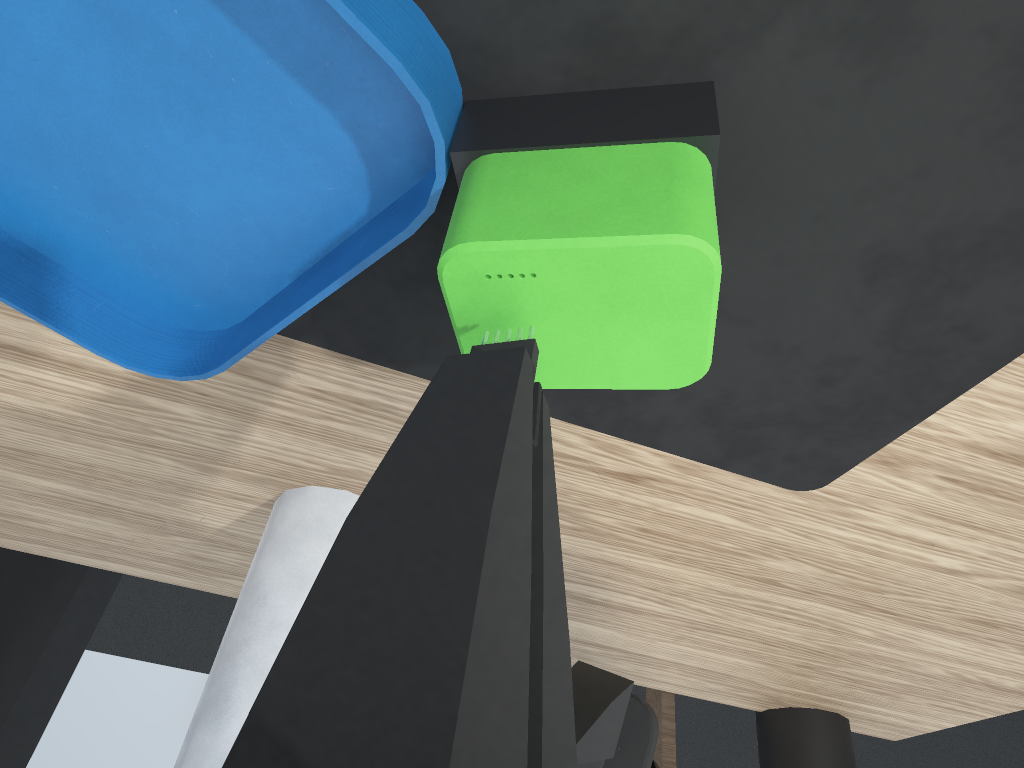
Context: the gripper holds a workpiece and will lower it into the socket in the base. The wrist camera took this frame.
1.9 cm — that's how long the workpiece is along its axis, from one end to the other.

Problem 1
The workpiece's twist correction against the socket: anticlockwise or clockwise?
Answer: The twist correction is clockwise.

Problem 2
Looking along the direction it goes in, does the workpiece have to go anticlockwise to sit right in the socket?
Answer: No

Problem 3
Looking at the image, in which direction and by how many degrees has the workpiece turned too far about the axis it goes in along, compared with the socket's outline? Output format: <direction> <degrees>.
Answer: counterclockwise 7

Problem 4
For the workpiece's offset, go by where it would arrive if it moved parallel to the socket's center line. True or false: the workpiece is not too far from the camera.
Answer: False

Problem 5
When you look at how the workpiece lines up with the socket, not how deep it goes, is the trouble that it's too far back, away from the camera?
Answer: Yes

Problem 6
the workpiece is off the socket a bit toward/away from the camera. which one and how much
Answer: away, 4 mm

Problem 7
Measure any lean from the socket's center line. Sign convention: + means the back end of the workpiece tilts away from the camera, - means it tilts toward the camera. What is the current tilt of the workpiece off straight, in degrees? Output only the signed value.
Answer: -8

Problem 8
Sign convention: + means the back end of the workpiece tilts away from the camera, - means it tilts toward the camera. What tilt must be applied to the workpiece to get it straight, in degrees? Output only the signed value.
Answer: +8

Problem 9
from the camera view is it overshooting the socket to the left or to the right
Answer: to the right
